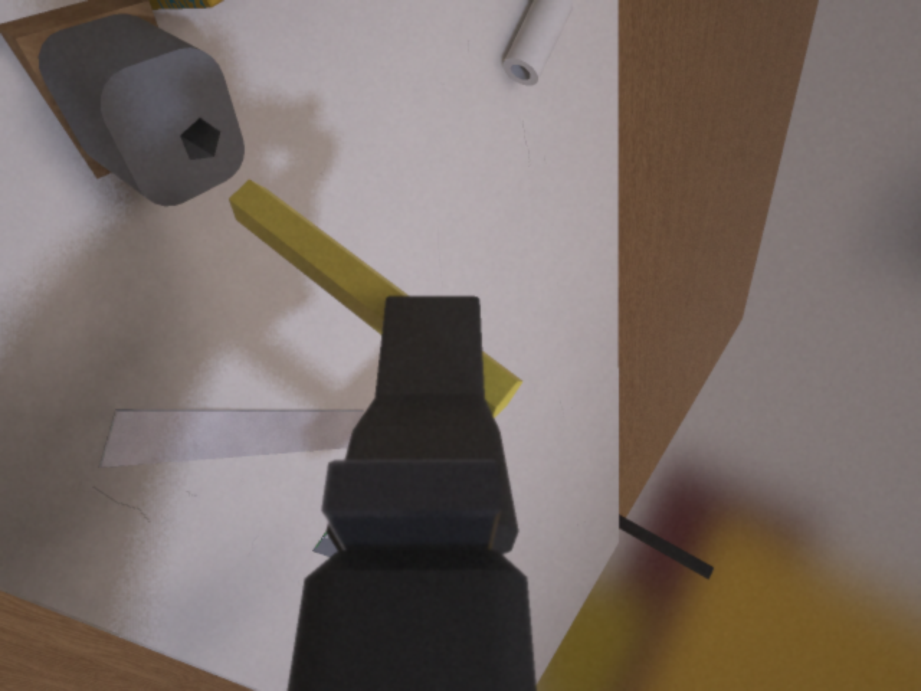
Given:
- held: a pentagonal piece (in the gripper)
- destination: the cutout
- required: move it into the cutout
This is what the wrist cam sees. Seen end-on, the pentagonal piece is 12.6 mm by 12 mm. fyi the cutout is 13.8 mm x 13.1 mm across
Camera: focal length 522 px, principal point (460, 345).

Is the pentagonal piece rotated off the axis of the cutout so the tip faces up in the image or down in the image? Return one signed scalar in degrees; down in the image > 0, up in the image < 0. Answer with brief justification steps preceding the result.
Tip at (248, 200)
50 mm back along its center line: (376, 299)
If it were straight, that would be at (375, 284)
The difference has a component of 12.5 px down in the image
At about 3.98 px/mm, that's 12.5 / 3.98 = 3.1 mm
Its back end leans asin(3.1 / 50) = 4° that way, so its tip points up in the image
=> -4
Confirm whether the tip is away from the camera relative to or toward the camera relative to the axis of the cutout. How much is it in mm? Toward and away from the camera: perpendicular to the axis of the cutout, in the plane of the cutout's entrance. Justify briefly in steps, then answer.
Tip at (248, 200), cutout at (201, 140)
Gap along the axis ≈ 38.0 mm
Pushed straight in, it lands at (170, 148)
Its miss has a component of 22.4 px toward the camera
Scale that way ≈ 3.08 px/mm
Offset = 22.4 / 3.08 = 7.3 mm
=> toward, 7.3 mm
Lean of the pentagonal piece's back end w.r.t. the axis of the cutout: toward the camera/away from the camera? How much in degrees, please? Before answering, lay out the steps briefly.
Tip at (248, 200)
50 mm back along its center line: (376, 299)
If it were straight, that would be at (375, 284)
The difference has a component of 9.8 px away from the camera
At about 2.14 px/mm, that's 9.8 / 2.14 = 4.6 mm
Its back end leans asin(4.6 / 50) = 5° that way, so its tip points toward the camera
=> away, 5 deg
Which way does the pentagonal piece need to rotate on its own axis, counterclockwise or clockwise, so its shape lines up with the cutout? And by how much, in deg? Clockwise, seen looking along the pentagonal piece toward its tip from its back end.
clockwise, 2 deg
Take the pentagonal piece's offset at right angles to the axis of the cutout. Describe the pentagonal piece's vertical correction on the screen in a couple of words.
Move it up
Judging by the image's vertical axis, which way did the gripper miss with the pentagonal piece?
Down
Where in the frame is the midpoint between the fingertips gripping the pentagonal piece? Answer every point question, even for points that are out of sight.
(434, 333)
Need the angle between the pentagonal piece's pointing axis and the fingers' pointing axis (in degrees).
50 deg
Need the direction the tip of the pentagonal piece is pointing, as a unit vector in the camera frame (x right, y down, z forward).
[-0.77, -0.58, 0.27]
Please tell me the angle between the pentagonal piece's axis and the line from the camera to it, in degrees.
48 deg
